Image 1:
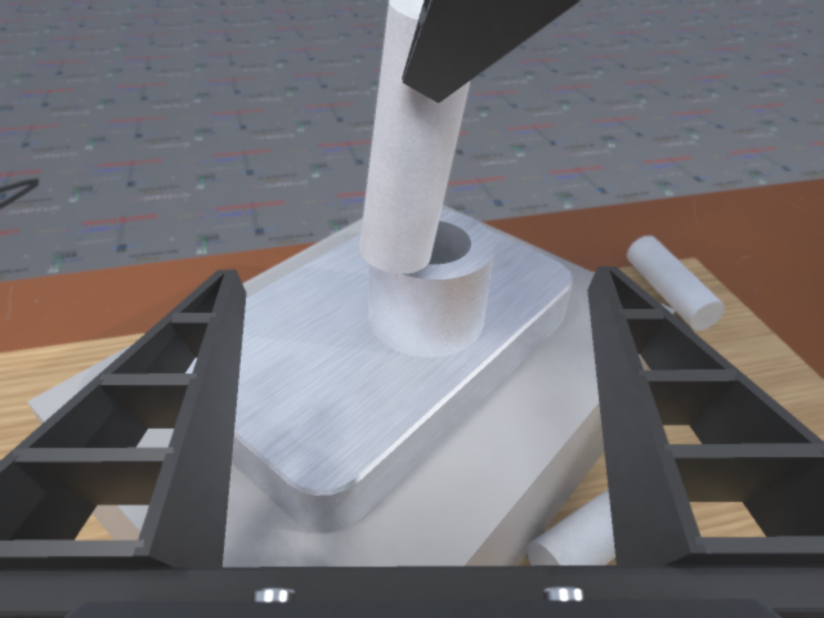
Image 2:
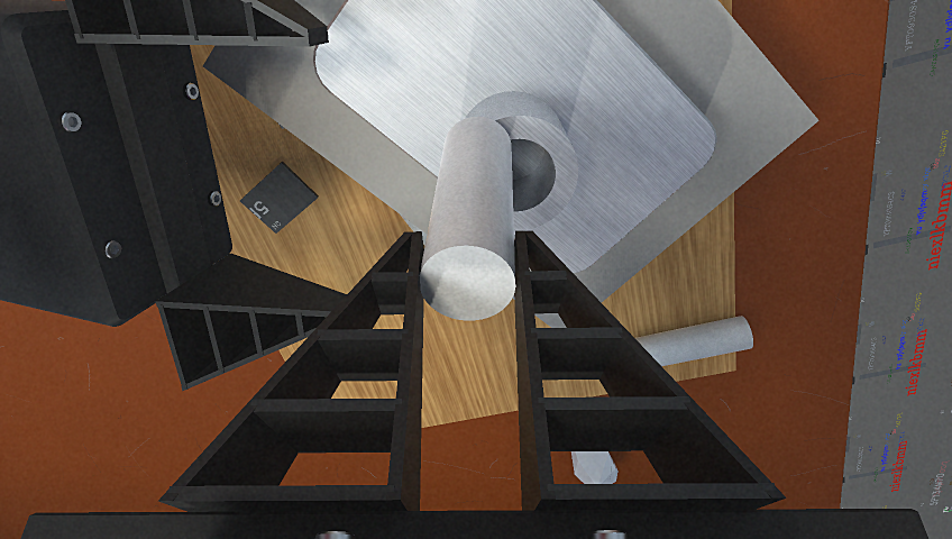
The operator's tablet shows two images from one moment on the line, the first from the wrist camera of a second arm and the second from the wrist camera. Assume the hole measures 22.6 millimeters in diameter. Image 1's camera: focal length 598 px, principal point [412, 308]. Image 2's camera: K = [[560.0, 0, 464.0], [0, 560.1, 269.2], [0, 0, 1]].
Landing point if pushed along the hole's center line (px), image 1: [395, 264]
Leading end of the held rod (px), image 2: [477, 148]
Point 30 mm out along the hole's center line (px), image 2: [526, 221]

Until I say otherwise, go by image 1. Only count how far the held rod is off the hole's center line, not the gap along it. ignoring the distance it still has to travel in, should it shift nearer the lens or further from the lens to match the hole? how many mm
further from the lens, 12.1 mm

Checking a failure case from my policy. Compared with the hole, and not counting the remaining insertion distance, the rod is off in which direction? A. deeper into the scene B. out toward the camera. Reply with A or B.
B
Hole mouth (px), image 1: [431, 241]
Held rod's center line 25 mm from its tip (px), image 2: [474, 194]
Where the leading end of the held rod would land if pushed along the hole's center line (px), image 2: [477, 143]
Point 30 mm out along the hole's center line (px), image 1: [437, 140]
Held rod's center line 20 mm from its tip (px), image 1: [406, 184]

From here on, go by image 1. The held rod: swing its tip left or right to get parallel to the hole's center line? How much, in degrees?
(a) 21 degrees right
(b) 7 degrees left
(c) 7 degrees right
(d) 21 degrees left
c

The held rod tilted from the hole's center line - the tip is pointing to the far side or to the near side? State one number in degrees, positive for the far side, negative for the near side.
3

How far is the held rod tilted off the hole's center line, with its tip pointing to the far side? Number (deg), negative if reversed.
3
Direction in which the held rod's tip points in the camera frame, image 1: [-0.15, 0.72, 0.67]
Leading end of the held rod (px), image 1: [395, 250]
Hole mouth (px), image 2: [517, 176]
